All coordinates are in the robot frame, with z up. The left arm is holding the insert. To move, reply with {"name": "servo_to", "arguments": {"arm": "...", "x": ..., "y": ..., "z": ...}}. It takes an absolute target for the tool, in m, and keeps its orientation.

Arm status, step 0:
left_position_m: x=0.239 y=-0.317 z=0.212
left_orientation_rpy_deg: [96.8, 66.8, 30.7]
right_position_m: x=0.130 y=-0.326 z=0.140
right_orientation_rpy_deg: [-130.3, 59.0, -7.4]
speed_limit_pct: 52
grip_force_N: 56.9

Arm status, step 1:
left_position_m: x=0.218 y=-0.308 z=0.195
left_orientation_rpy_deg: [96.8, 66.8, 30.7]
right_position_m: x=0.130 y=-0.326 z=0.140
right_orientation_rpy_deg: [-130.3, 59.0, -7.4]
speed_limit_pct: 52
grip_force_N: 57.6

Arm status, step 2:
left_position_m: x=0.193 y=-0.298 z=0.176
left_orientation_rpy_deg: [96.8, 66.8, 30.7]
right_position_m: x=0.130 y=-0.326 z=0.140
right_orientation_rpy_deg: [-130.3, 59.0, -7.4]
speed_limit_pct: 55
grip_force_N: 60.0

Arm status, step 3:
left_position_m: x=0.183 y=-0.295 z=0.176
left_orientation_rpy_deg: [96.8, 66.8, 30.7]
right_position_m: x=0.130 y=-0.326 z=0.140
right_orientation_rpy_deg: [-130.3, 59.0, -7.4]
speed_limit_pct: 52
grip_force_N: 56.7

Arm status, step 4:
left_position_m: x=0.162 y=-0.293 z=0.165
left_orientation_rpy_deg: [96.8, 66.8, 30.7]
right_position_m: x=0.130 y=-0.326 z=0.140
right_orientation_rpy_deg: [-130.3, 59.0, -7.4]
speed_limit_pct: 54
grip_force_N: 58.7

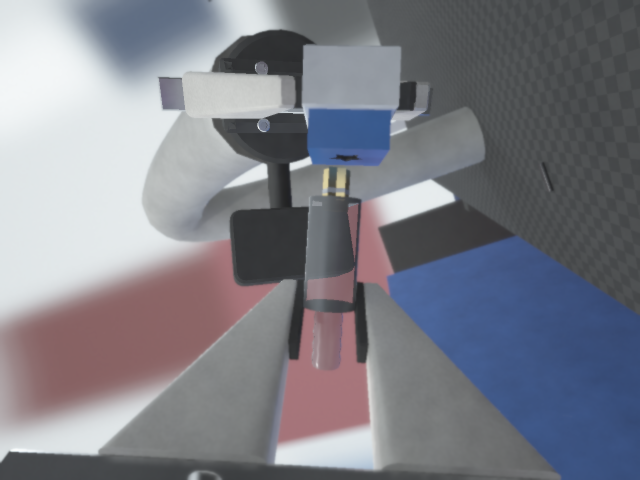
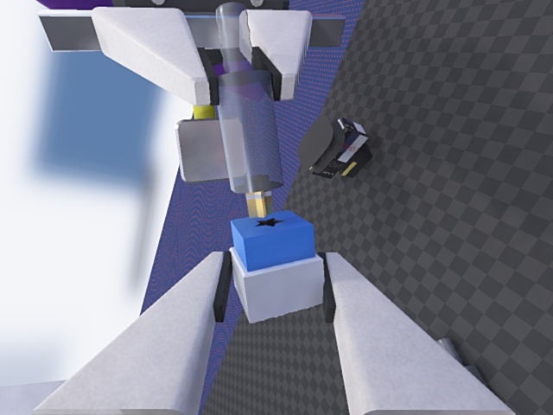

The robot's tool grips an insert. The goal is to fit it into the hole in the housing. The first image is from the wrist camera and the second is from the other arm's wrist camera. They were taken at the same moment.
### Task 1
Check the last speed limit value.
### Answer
54%
